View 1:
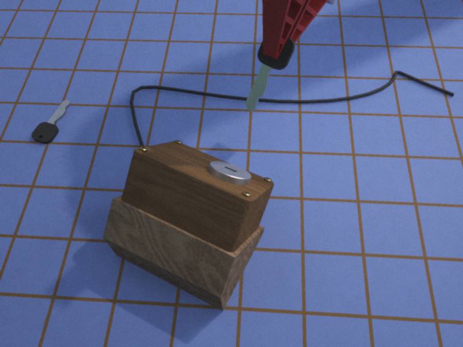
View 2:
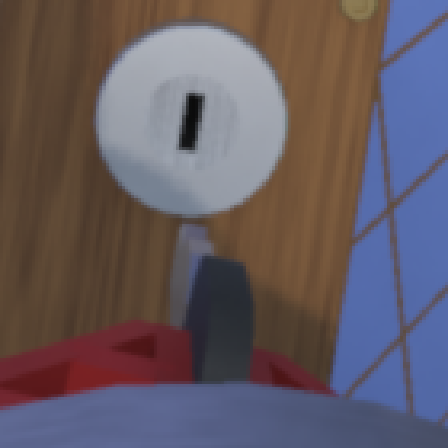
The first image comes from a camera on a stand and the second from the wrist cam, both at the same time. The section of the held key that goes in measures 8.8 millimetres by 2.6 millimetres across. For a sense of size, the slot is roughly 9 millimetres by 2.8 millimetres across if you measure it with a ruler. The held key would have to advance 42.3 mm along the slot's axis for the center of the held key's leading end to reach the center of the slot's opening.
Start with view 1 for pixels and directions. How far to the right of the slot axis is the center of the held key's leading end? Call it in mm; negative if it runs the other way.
-0.6
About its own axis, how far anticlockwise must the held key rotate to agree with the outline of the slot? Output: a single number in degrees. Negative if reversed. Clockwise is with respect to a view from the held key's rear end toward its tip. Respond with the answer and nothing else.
5
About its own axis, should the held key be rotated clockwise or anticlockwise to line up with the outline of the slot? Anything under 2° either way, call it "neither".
anticlockwise
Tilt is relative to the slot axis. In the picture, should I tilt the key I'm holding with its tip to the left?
No
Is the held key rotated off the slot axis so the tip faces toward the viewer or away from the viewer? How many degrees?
away, 3°
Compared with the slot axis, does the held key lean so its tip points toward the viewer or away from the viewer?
away
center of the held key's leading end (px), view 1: (249, 110)
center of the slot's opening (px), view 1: (230, 169)
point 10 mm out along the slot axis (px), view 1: (235, 155)
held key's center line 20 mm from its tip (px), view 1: (262, 81)
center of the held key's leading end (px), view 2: (188, 243)
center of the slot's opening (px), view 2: (191, 122)
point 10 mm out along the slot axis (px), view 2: (190, 144)
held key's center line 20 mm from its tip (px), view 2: (193, 307)
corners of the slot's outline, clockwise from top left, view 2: (186, 91), (204, 94), (195, 152), (177, 149)
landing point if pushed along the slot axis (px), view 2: (190, 126)
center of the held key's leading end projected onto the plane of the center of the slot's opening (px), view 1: (230, 169)
